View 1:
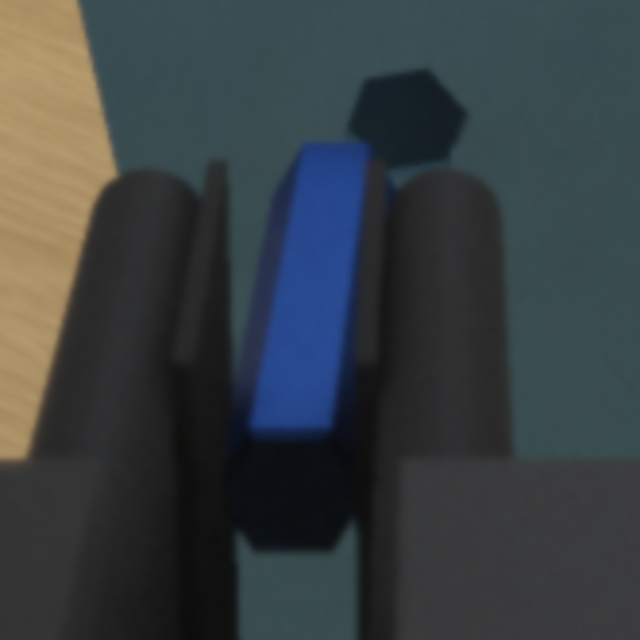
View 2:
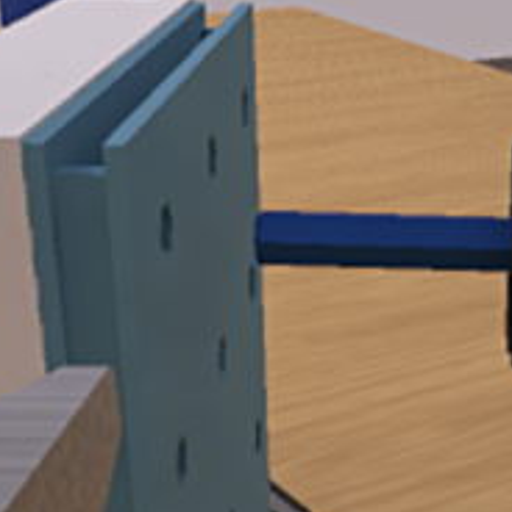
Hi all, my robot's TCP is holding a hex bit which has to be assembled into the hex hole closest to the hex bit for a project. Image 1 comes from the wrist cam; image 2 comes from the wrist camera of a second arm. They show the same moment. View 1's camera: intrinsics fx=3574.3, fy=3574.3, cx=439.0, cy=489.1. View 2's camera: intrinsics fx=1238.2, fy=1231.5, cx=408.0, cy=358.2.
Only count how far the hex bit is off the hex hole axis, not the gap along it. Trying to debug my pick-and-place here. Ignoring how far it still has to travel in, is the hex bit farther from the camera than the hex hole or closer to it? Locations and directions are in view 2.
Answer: Closer
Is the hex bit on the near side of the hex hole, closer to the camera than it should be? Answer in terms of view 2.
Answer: Yes
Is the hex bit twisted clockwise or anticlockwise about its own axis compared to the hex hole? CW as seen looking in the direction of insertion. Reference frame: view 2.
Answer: clockwise
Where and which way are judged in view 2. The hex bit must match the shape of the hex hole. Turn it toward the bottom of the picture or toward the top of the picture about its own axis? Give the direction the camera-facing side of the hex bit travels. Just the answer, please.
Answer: down
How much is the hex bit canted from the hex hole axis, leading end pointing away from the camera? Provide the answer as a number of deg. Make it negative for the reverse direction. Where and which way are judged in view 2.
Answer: 1
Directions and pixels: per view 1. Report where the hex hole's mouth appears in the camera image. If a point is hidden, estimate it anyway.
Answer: [406, 126]
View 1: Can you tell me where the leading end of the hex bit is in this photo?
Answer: [337, 194]
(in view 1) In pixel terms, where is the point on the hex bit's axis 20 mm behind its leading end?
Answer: [313, 350]
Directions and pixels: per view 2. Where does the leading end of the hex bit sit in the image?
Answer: [257, 237]
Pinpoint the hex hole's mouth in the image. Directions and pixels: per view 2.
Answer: [166, 230]
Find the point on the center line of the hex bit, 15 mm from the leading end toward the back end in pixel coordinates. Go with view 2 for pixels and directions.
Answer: [399, 241]
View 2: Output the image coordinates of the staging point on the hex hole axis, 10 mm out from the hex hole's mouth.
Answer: [258, 232]
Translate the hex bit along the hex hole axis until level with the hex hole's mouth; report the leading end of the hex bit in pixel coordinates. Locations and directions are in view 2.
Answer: [160, 235]
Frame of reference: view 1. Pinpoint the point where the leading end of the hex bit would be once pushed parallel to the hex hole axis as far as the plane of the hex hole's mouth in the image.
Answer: [345, 126]
